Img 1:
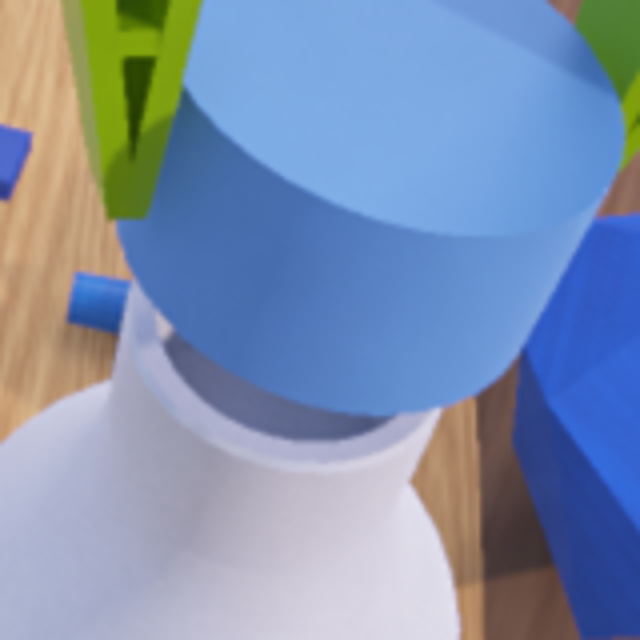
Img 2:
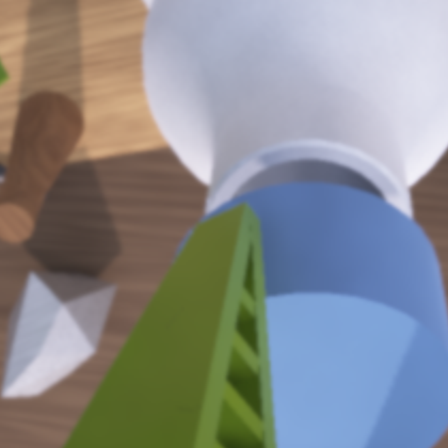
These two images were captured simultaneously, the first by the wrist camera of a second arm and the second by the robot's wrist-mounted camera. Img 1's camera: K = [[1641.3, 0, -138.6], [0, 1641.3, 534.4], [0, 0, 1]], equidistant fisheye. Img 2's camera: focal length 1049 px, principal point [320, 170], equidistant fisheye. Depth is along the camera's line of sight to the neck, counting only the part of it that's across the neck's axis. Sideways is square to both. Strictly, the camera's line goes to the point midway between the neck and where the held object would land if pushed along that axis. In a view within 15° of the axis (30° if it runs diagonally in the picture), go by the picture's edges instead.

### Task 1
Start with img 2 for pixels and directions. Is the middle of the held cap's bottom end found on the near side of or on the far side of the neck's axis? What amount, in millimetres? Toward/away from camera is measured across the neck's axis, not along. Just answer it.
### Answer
1 mm to the far side
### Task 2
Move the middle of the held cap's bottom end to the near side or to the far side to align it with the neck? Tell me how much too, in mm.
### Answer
1 mm to the near side
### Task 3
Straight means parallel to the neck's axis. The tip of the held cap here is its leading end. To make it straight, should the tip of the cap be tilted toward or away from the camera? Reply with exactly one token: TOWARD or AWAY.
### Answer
AWAY
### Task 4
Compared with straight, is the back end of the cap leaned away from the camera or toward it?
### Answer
Away from the camera
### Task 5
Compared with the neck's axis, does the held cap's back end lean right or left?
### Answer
right
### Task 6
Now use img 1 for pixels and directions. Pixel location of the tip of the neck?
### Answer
[292, 330]
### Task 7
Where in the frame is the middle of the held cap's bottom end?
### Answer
[328, 242]
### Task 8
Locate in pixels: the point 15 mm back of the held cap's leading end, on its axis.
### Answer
[379, 110]
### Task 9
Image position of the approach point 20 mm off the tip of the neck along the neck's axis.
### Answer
[343, 171]
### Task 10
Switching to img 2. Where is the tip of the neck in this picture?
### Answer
[308, 231]
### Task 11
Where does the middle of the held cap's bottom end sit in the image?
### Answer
[305, 288]
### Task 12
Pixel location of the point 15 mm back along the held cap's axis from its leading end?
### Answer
[307, 370]
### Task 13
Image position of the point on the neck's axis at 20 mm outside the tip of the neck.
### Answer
[308, 323]
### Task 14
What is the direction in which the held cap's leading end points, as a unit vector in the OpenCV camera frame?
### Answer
[-0.03, -0.59, 0.81]
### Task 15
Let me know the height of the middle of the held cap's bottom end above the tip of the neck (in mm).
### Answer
12
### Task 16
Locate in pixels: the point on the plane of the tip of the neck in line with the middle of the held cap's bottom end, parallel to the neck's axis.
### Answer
[305, 234]
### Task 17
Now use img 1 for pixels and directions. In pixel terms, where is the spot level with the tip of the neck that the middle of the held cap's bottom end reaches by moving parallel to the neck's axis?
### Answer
[298, 335]
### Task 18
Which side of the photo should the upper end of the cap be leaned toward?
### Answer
The left.
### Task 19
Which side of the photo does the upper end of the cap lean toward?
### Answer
The right.
